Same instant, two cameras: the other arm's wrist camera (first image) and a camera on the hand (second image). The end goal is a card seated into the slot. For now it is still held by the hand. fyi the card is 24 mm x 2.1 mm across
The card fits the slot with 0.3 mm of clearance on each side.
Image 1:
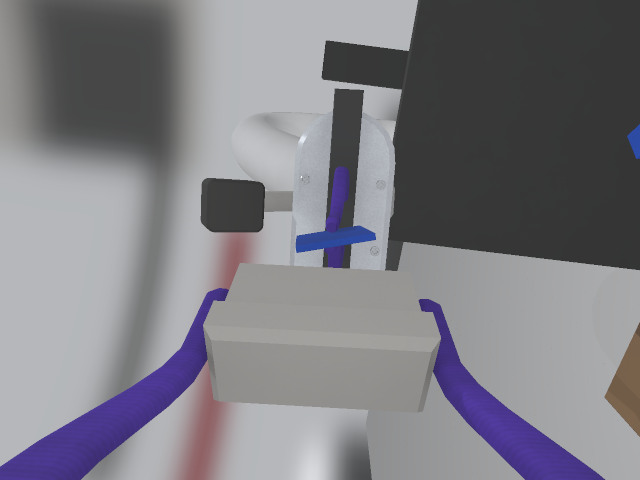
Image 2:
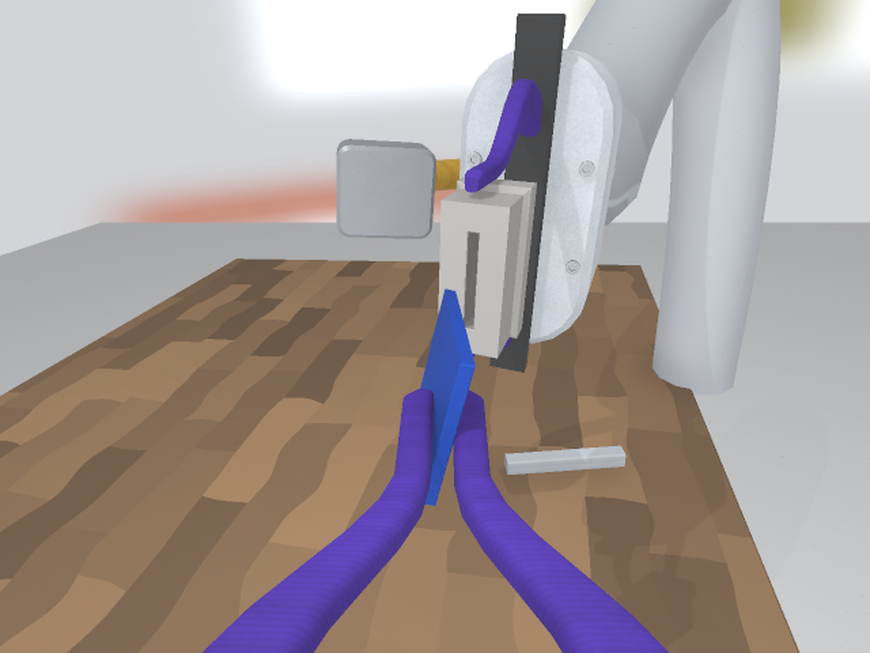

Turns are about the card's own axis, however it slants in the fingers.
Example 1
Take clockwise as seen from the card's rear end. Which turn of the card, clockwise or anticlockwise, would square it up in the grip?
anticlockwise
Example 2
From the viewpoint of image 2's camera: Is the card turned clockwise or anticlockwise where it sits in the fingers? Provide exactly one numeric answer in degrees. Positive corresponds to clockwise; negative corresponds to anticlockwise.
12.6
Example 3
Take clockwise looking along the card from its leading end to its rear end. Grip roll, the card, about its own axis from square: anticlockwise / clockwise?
anticlockwise
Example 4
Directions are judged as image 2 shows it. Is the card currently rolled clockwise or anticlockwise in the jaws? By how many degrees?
12.6° clockwise
